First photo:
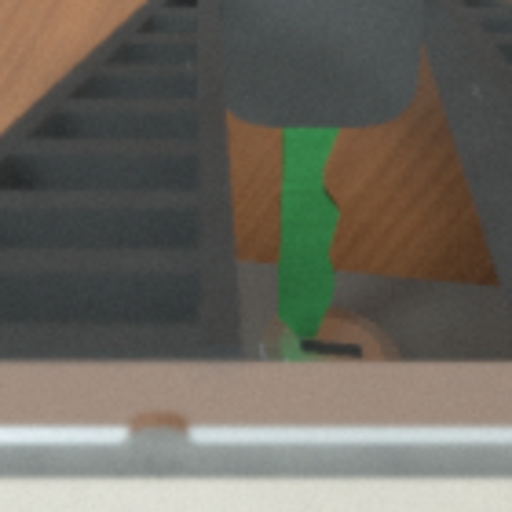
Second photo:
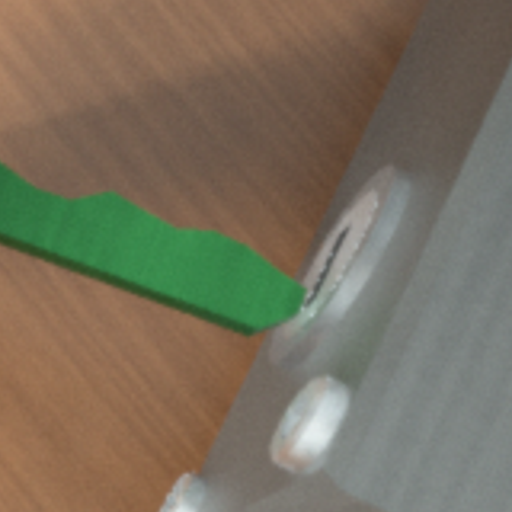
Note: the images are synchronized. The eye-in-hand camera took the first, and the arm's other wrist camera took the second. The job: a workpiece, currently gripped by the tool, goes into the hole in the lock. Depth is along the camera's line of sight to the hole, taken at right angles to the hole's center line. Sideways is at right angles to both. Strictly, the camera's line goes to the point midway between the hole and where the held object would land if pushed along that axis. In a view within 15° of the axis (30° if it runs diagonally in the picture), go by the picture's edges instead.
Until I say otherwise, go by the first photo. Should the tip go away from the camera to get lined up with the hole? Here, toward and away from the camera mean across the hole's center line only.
no

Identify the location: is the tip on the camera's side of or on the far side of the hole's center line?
far side

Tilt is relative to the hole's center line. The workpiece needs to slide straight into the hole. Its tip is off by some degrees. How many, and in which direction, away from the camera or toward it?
3 degrees, away from the camera.

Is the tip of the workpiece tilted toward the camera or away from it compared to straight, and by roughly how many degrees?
Away from the camera, 3°

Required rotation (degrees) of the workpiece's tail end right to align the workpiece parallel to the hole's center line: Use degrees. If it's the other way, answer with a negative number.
6

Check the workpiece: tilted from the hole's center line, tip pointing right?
yes
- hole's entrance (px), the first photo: (331, 348)
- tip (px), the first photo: (306, 331)
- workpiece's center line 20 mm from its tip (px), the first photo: (311, 203)
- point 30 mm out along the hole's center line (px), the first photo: (368, 147)
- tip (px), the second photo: (298, 305)
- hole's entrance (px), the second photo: (327, 266)
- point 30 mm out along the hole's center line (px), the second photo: (21, 118)
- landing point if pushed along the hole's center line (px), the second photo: (301, 307)
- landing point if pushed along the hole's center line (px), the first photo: (306, 334)
